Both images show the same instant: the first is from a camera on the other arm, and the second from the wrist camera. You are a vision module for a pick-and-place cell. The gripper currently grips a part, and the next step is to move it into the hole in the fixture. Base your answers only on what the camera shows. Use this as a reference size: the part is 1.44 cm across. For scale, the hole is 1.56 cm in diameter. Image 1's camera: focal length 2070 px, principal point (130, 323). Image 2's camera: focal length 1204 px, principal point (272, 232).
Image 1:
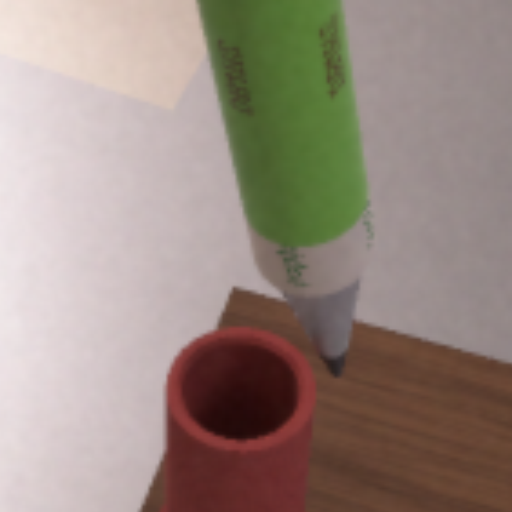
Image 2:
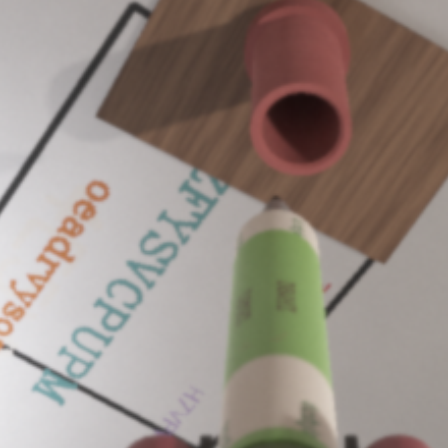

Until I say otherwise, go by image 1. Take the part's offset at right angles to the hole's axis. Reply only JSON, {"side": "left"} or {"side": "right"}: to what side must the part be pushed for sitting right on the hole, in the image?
{"side": "left"}

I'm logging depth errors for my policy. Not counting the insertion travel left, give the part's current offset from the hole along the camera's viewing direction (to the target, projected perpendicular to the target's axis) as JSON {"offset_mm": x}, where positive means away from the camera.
{"offset_mm": -1.5}

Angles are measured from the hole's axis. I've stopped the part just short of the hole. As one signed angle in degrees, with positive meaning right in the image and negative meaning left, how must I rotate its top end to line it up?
9°

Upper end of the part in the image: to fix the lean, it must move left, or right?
right

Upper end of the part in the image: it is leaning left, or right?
left

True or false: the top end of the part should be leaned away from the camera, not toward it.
True

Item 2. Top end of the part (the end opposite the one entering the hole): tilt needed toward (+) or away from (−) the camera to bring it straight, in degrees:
-3°
